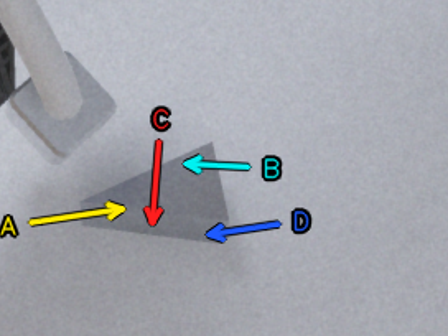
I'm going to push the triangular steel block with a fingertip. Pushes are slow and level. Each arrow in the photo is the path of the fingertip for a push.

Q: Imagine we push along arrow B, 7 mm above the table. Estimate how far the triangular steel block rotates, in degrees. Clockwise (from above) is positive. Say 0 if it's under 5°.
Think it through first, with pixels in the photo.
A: The push goes from (247, 166) to (186, 163).
In the photo, it goes mostly left.
The center of mass is at (171, 200). Projected to the push's height, it's at (170, 208).
The push's line passes above the center of mass.
Pushing left, above the center of mass, turns it counterclockwise.
Answer: -41
